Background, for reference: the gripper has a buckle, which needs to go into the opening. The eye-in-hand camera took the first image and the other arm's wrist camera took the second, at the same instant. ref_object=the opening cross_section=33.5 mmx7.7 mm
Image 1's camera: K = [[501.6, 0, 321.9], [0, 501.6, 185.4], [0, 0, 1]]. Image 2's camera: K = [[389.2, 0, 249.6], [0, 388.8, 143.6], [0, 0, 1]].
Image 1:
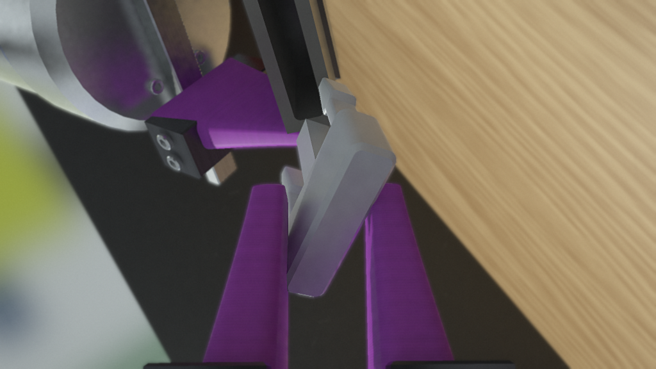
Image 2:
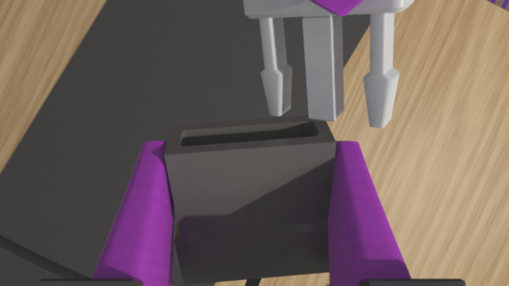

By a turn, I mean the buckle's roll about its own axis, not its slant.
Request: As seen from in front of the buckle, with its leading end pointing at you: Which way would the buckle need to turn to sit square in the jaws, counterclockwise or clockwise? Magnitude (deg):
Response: clockwise, 23°
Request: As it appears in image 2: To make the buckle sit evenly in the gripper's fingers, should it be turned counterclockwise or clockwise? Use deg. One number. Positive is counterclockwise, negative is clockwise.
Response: +23
